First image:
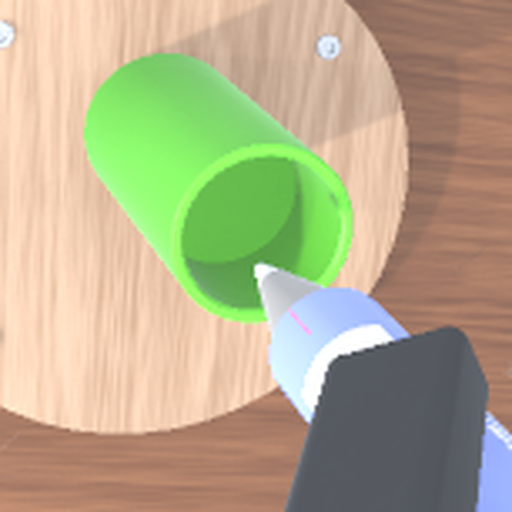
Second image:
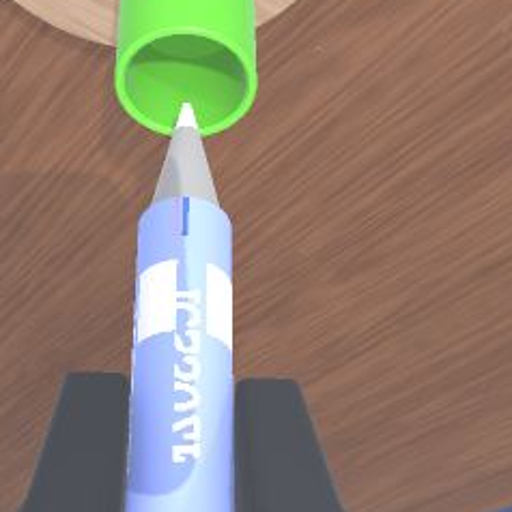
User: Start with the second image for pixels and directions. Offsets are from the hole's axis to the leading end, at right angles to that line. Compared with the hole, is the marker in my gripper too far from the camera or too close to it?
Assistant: It's too close to the camera.
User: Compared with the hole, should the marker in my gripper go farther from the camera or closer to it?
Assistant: It should go farther from the camera.
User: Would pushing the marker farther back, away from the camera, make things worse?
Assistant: No
